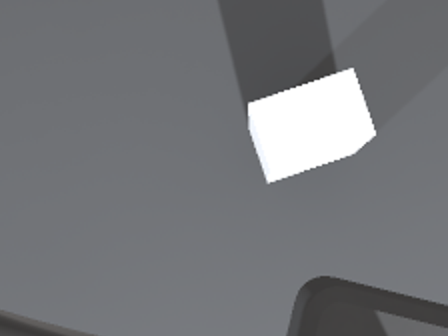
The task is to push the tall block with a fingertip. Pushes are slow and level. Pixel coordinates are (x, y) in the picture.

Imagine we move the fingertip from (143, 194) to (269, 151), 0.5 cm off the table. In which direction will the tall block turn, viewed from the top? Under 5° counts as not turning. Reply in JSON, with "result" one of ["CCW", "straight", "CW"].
{"result": "straight"}
